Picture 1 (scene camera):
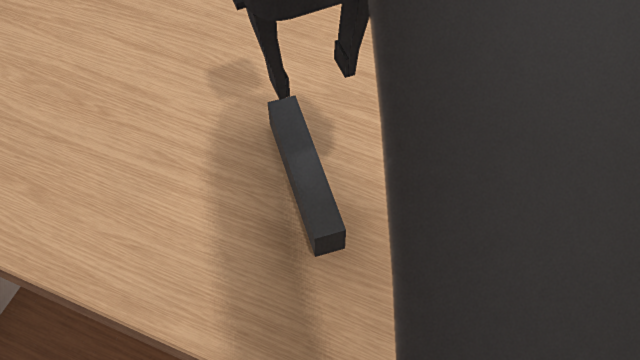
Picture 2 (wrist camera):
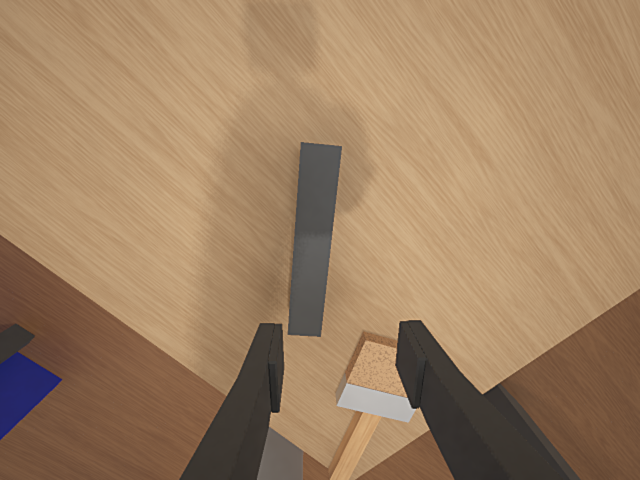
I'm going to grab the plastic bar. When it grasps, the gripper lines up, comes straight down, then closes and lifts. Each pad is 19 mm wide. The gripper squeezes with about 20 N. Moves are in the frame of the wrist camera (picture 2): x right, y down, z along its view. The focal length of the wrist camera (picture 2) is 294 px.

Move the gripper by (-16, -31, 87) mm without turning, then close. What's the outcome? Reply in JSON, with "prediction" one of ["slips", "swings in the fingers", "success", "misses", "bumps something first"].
{"prediction": "misses"}
